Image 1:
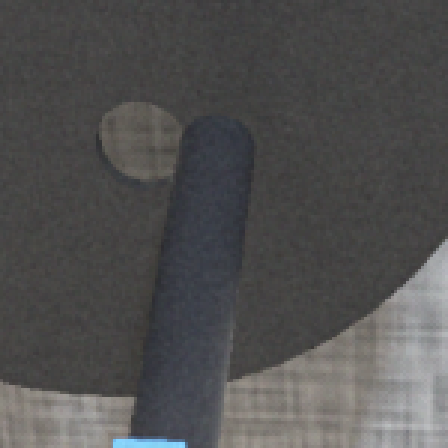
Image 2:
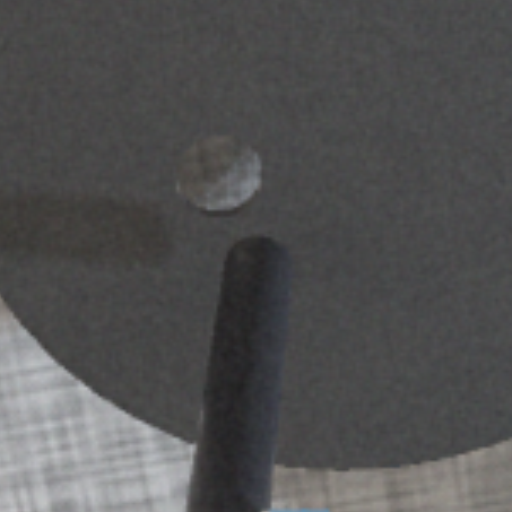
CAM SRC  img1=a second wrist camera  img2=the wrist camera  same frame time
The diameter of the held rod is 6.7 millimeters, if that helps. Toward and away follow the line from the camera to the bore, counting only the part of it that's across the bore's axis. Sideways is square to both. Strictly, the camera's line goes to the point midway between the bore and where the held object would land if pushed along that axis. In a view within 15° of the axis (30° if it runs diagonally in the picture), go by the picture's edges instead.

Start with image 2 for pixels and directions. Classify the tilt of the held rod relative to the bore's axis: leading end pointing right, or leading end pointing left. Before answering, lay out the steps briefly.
Leading end at (258, 266)
30 mm back along its center line: (238, 423)
If it were straight, that would be at (282, 396)
The difference has a component of 47.9 px left
At about 11.93 px/mm, that's 47.9 / 11.93 = 4.0 mm
Its tail end leans asin(4.0 / 30) = 8° that way, so its leading end points right
=> right
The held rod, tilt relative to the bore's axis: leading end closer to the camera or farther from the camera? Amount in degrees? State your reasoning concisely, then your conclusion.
Leading end at (258, 266)
30 mm back along its center line: (238, 423)
If it were straight, that would be at (282, 396)
The difference has a component of 21.0 px farther from the camera
At about 10.67 px/mm, that's 21.0 / 10.67 = 2.0 mm
Its tail end leans asin(2.0 / 30) = 4° that way, so its leading end points closer to the camera
=> closer, 4°
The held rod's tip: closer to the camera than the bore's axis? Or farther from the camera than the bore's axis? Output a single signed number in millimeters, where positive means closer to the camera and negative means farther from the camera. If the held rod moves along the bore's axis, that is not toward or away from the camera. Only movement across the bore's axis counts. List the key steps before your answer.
Image 2: leading end at (258, 266), bore at (219, 177)
Image 1: leading end at (216, 149), bore at (141, 146)
Let g be the gap along the axis, d the offset away from image 2's camera, and s the offset to the right in image 2
s ≈ 2.3 mm
In image 2 it looks 9.2 mm out along the axis: 0.33 g + 0.94 d - 0.02 s = 9.2
In image 1 it looks -2.6 mm out along the axis: 0.45 g - 0.4 d - 0.8 s = -2.6
Solving: g = 5.4 mm, d = 7.9 mm
=> -7.9
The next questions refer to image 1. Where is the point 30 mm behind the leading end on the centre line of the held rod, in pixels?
(185, 365)
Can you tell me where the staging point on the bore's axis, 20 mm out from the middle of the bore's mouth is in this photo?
(96, 249)
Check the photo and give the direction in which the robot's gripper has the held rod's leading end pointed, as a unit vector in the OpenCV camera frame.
[0.08, -0.75, 0.65]
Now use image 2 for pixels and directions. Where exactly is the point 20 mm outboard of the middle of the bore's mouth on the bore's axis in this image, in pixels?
(230, 249)
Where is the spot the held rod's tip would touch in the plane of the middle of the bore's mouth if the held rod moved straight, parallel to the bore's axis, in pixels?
(255, 247)
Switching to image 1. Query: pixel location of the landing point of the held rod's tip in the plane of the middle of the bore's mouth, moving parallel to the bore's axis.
(226, 124)
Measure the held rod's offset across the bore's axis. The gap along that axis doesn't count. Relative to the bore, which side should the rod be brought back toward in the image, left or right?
Left
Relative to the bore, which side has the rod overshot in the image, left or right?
Right
